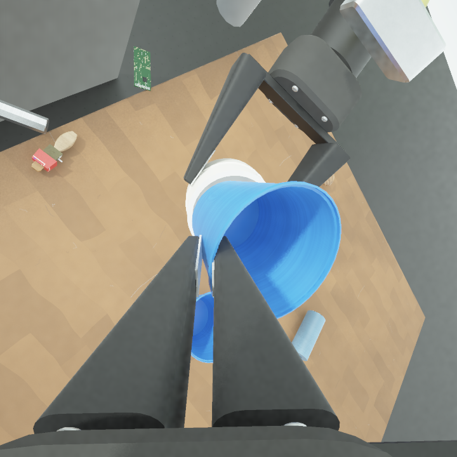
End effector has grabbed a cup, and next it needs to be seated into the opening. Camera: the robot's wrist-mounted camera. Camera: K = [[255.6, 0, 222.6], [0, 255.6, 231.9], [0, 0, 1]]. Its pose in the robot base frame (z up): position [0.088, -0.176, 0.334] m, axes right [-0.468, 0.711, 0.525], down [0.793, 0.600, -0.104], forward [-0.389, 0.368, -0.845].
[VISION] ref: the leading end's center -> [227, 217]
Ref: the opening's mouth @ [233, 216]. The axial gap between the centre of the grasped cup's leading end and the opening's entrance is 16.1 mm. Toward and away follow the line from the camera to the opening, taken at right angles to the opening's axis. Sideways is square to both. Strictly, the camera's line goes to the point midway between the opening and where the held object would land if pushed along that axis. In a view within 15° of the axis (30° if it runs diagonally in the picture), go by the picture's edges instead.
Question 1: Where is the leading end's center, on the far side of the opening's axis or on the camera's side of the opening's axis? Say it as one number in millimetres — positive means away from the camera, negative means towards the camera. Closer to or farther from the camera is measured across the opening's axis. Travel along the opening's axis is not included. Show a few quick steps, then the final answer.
Leading end at [227, 217], opening at [233, 216]
Gap along the axis ≈ 16.1 mm
Pushed straight in, it lands at [224, 210]
Its miss has a component of 8.6 px towards the camera
Scale that way ≈ 1.18 px/mm
Offset = 8.6 / 1.18 = 7.3 mm
Answer: -7.3
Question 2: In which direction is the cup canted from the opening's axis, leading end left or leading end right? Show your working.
Leading end at [227, 217]
50 mm back along its center line: [265, 247]
If it were straight, that would be at [239, 251]
The difference has a component of 26.2 px right
At about 1.8 px/mm, that's 26.2 / 1.8 = 14.6 mm
Its back end leans asin(14.6 / 50) = 17° that way, so its leading end points left
Answer: Left
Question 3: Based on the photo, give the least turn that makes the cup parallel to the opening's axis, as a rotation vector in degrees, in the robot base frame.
[10, 13, -8]
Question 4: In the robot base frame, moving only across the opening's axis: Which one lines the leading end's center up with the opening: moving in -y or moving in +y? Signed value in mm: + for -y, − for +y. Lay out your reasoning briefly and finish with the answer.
Move right ≈ 4.5 mm, along [-0.71, 0.42, 0.57]
Move away from the camera ≈ 7.3 mm, along [0.33, 0.91, -0.27]
y: 4.5 × 0.42 + 7.3 × 0.91 = 8.5 mm
Answer: -8.5
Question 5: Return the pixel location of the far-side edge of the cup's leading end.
[237, 246]
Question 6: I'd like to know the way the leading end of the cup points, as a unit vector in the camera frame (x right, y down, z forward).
[-0.42, -0.38, 0.83]
